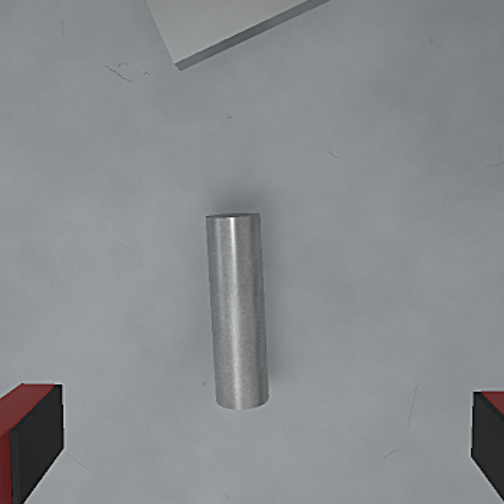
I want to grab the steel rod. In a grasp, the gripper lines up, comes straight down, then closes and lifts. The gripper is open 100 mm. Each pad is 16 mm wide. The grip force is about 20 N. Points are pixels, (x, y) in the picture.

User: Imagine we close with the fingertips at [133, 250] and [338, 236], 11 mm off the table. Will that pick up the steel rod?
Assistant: Yes.
